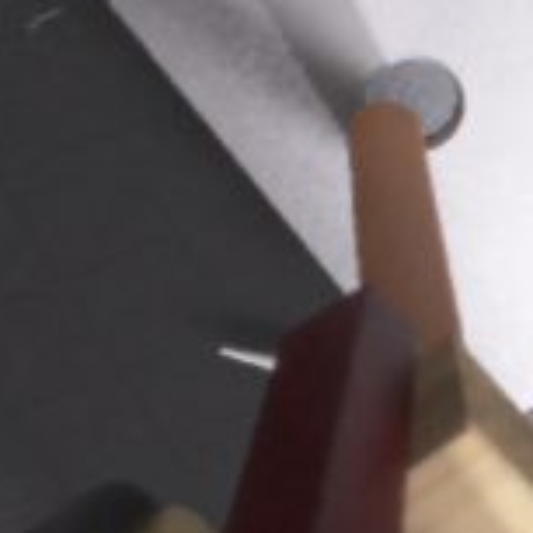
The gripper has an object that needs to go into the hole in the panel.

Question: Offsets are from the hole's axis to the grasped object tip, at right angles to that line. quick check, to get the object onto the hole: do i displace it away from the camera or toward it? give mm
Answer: toward the camera, 4 mm
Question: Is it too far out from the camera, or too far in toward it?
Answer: Too far out from the camera, 4 mm.
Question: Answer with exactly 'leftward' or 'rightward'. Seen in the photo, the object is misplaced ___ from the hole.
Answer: leftward
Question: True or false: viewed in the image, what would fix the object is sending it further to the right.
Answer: True
